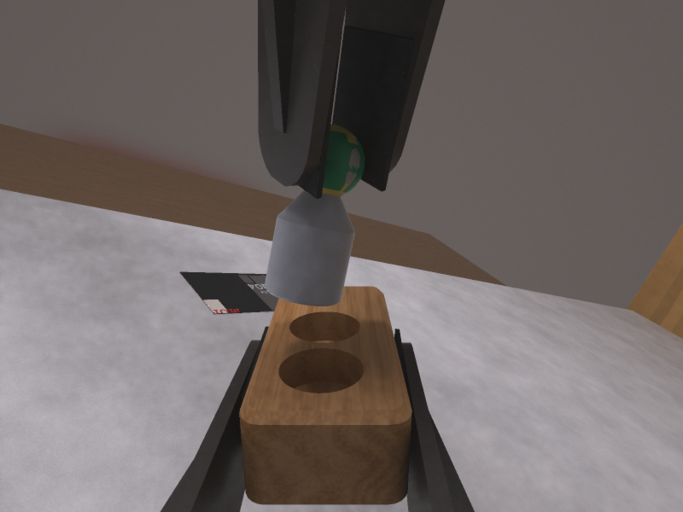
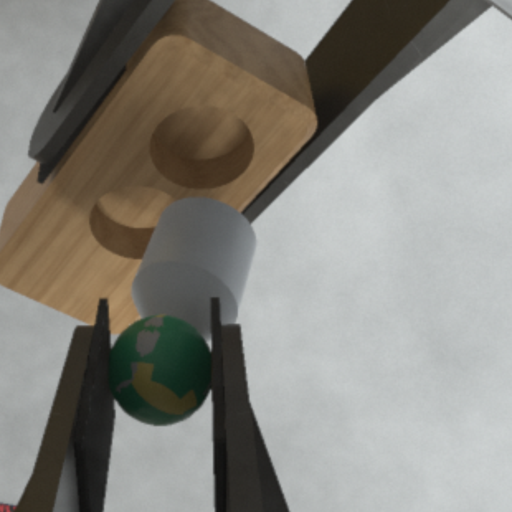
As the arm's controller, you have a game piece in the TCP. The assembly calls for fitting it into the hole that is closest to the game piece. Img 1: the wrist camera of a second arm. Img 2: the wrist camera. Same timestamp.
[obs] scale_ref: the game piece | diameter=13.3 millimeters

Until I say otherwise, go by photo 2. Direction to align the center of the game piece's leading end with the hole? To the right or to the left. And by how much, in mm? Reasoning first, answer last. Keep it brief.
Leading end at (207, 234), hole at (201, 149)
Gap along the axis ≈ 12.2 mm
Pushed straight in, it lands at (206, 175)
Its miss has a component of 4.0 px to the right
Scale that way ≈ 7.1 px/mm
Offset = 4.0 / 7.1 = 0.6 mm
Answer: left, 0.6 mm

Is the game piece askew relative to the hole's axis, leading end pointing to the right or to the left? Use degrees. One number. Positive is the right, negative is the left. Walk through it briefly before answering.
Leading end at (207, 234)
20 mm back along its center line: (167, 350)
If it were straight, that would be at (210, 354)
The difference has a component of 42.8 px to the left
At about 8.82 px/mm, that's 42.8 / 8.82 = 4.9 mm
Its back end leans asin(4.9 / 20) = 14° that way, so its leading end points to the right
Answer: +14

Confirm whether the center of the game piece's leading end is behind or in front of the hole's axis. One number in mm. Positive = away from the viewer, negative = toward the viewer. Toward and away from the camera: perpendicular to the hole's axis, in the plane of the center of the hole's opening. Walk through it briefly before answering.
Photo 2: leading end at (207, 234), hole at (201, 149)
Photo 1: leading end at (302, 294), hole at (321, 368)
Let g be the gap along the axis, d the offset away from photo 2's camera, and s the offset to the right in photo 2
s ≈ 0.6 mm
In photo 2 it looks 11.2 mm out along the axis: 0.6 g + 0.8 d = 11.2
In photo 1 it looks 12.4 mm out along the axis: 0.86 g + 0.43 d - 0.27 s = 12.4
Solving: g = 12.2 mm, d = 4.9 mm
Answer: +4.9
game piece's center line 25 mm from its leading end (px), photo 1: (331, 148)
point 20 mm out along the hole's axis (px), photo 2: (203, 248)
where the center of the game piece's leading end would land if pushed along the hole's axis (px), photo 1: (304, 358)

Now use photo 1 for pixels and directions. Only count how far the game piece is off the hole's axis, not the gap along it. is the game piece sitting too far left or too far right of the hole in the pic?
too far left

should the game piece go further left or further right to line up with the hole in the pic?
further right
